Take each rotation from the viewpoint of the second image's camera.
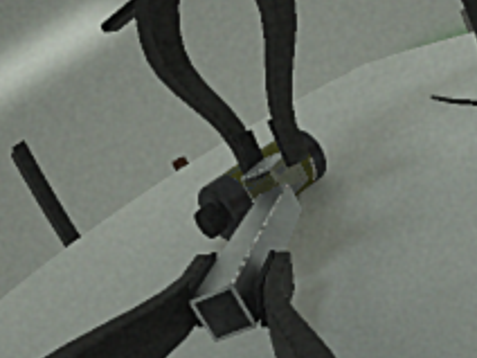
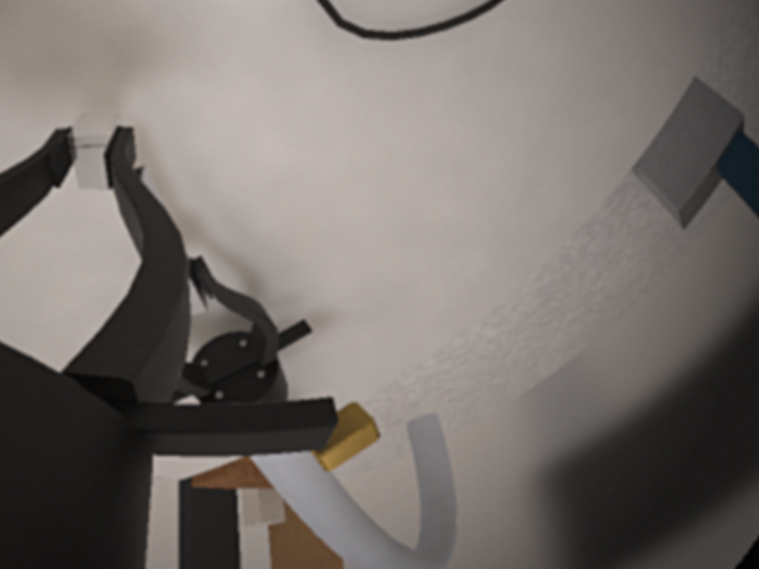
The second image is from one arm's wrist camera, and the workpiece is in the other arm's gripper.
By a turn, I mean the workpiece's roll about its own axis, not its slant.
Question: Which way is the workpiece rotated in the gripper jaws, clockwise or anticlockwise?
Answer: Clockwise
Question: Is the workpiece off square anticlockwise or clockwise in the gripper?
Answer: Clockwise
